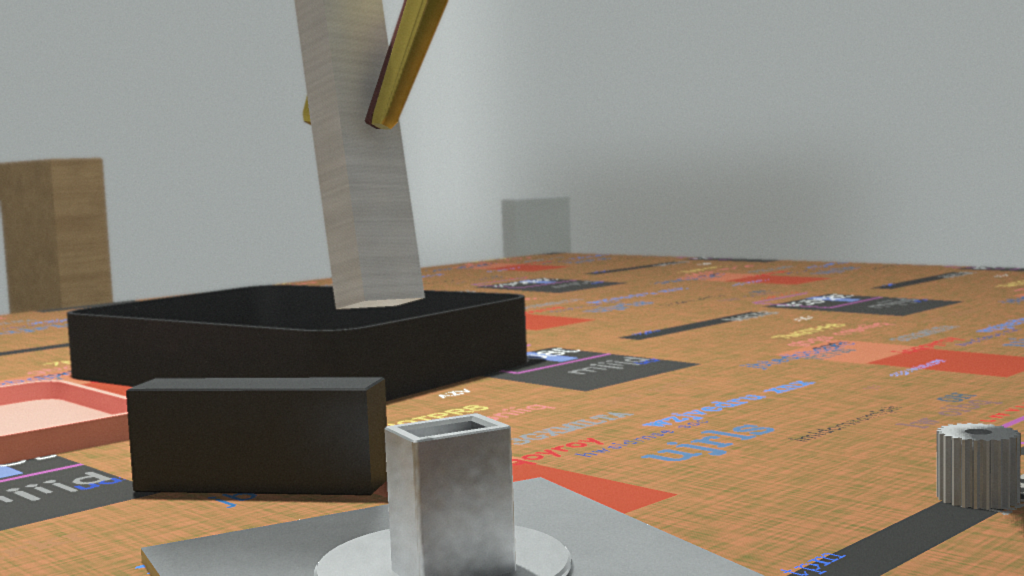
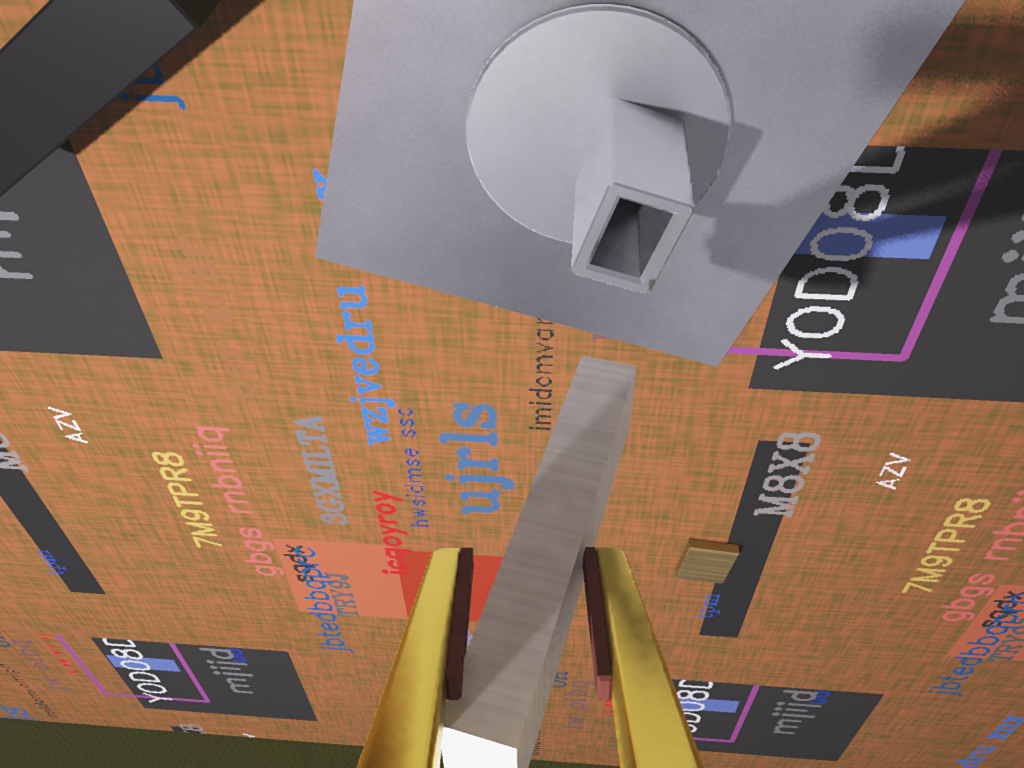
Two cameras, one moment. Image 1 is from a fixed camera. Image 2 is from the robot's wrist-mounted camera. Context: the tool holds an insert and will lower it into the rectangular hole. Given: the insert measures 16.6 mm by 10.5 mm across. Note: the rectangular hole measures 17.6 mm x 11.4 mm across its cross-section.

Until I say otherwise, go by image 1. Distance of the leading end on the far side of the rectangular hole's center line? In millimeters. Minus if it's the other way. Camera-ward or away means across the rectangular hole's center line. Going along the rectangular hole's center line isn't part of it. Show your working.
Image 1: leading end at (380, 303), rectangular hole at (447, 426)
Image 2: leading end at (606, 392), rectangular hole at (630, 242)
Let g be the gap along the axis, d the offset away from image 1's camera, and s the offset to the right in image 1
s ≈ -13.4 mm
In image 1 it looks 27.4 mm out along the axis: 0.98 g + 0.21 d + 0.01 s = 27.4
In image 2 it looks -5.3 mm across the axis (right is positive): -0.7 d + 0.71 s = -5.3
Solving: g = 29.4 mm, d = -6.0 mm
So: -6.0

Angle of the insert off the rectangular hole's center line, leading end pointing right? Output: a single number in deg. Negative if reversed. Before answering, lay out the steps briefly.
Leading end at (380, 303)
50 mm back along its center line: (350, 82)
If it were straight, that would be at (369, 72)
The difference has a component of 21.3 px left
At about 4.6 px/mm, that's 21.3 / 4.6 = 4.6 mm
Its rear end leans asin(4.6 / 50) = 5° that way, so its leading end points right
So: 5

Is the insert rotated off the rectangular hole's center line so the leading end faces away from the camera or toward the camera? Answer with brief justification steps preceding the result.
If it were straight, the insert would be seen about 84° from end-on
It's seen about 96° from end-on
Its rear end leans 96 - 84 = 12° away from the camera, so its leading end points toward the camera
So: toward

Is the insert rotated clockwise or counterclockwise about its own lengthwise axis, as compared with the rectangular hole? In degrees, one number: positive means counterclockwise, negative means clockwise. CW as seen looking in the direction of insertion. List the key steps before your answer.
Across its leading end, its midline runs from (350, 305) to (410, 301)
Matched to the rectangular hole, that would run from (344, 306) to (415, 299)
So it's rolled about 18° counterclockwise
So: 18

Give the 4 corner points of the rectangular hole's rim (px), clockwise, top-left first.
(401, 427), (471, 416), (492, 425), (421, 436)

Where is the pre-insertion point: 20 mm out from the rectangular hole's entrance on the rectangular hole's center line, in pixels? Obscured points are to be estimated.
(443, 339)

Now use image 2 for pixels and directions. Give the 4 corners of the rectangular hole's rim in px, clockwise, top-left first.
(619, 200), (673, 216), (640, 280), (589, 266)

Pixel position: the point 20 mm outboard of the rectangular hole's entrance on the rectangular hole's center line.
(631, 306)

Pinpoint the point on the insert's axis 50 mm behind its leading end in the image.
(533, 606)

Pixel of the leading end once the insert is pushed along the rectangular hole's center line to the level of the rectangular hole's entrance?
(606, 294)

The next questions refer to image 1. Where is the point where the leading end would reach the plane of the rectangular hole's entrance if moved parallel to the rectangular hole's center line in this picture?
(387, 435)

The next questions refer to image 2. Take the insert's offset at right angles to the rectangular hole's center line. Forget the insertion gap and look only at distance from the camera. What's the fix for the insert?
Move it toward the camera.

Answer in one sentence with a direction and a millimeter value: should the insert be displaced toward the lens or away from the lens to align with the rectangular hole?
It should be displaced 13.8 mm toward the lens.

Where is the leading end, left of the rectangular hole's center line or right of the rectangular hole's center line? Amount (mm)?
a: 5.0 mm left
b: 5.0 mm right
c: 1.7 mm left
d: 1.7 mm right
a

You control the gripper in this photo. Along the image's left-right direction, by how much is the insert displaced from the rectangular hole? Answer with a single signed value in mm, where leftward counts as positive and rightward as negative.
+5.0 mm
